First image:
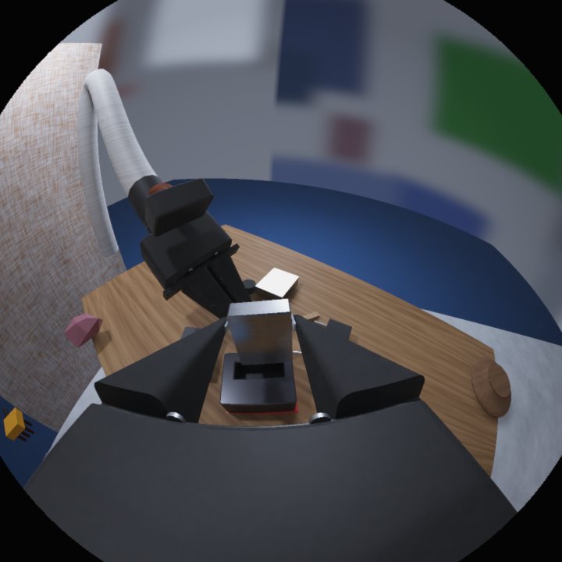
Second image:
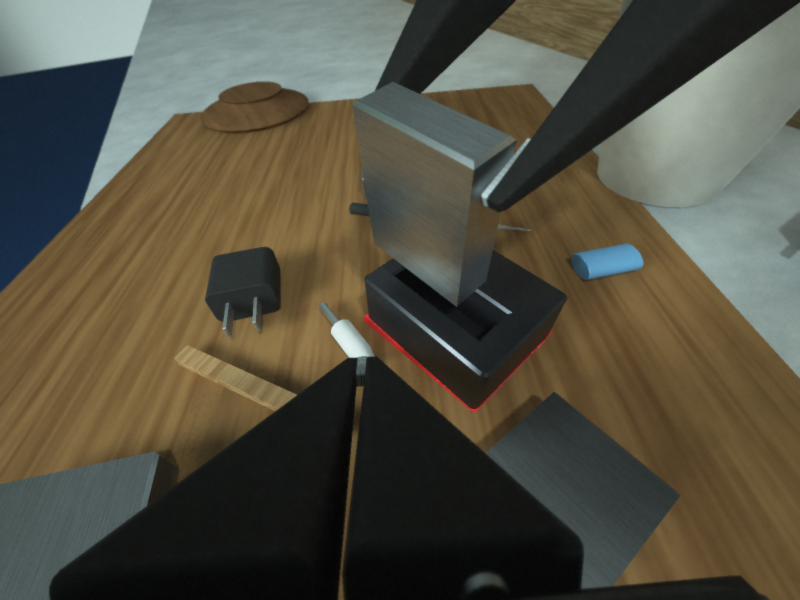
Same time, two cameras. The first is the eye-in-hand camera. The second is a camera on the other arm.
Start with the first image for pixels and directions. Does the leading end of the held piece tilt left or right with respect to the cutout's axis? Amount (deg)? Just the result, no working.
Right, 1 deg

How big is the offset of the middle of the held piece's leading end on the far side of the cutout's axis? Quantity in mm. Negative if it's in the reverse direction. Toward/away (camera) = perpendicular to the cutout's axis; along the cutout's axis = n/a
3.6

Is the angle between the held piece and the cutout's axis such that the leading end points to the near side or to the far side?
Near side

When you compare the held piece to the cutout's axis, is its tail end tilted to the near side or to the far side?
Far side
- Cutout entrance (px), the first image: [259, 369]
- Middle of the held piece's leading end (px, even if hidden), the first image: [266, 357]
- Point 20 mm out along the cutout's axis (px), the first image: [256, 358]
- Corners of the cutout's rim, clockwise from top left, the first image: [235, 362], [283, 360], [284, 376], [234, 378]
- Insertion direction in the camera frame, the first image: [0.02, 0.77, 0.63]
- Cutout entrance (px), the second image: [449, 292]
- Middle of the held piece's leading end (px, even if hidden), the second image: [427, 263]
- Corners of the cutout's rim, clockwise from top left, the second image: [394, 273], [424, 254], [508, 312], [479, 338]
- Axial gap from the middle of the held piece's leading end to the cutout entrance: 13.2 mm
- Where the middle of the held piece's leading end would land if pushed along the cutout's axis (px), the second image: [425, 287]
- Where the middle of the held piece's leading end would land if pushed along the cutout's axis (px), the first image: [268, 364]
